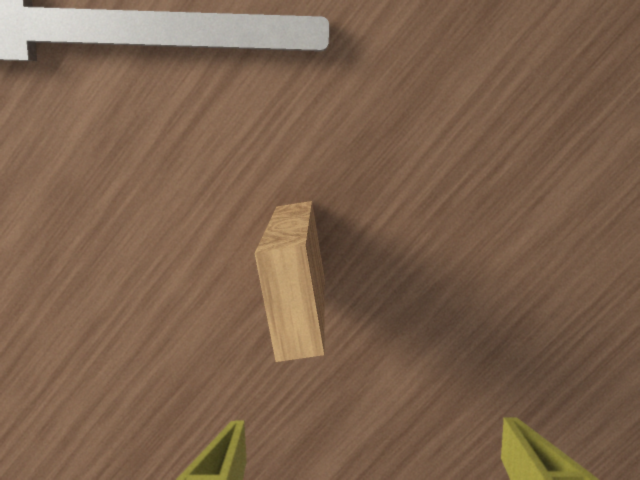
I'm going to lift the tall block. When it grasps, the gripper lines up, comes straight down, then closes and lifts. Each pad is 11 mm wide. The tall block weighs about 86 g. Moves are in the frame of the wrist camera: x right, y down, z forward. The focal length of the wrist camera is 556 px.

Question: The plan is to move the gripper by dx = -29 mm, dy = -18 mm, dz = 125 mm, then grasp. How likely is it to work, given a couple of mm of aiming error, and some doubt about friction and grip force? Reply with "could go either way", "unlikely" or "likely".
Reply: could go either way
